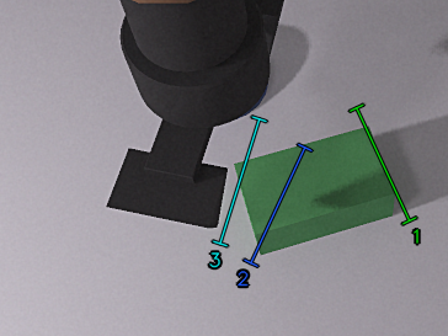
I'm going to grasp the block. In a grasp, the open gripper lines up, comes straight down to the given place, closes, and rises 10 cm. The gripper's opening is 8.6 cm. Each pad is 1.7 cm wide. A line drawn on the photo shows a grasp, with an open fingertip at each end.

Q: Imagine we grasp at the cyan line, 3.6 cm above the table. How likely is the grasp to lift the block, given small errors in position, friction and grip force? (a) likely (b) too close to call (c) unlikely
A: c
